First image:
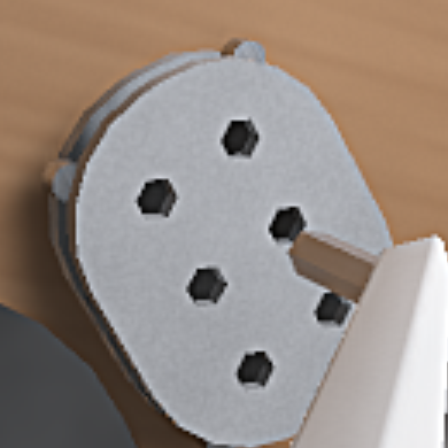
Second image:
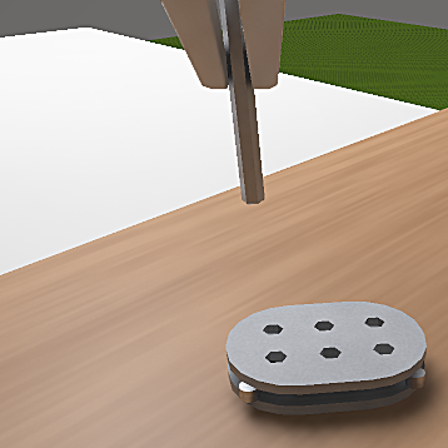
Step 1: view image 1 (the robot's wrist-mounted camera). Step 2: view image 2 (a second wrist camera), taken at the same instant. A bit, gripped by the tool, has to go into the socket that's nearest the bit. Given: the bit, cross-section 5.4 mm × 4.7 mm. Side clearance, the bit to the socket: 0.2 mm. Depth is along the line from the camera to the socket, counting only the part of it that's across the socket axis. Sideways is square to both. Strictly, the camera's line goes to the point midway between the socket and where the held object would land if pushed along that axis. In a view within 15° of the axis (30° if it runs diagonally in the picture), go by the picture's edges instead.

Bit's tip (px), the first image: [308, 252]
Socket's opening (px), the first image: [157, 199]
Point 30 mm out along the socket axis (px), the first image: [262, 250]
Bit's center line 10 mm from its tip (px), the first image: [349, 271]
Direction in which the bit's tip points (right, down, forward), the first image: [-0.52, -0.08, 0.85]
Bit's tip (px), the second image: [253, 200]
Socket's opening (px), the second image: [276, 356]
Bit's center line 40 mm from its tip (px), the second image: [234, 17]
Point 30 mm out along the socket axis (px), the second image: [271, 254]
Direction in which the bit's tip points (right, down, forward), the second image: [0.04, 0.85, 0.53]
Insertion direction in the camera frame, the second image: [0.00, 0.87, 0.50]
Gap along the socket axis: 44.0 mm
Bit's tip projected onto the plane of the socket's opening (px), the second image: [262, 357]
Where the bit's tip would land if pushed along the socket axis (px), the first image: [146, 176]
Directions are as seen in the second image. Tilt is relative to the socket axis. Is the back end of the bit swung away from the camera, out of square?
No
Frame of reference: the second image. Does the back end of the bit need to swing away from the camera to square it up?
Yes
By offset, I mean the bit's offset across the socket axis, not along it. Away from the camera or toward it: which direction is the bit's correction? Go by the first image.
Away from the camera.
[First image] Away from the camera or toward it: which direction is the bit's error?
Toward the camera.
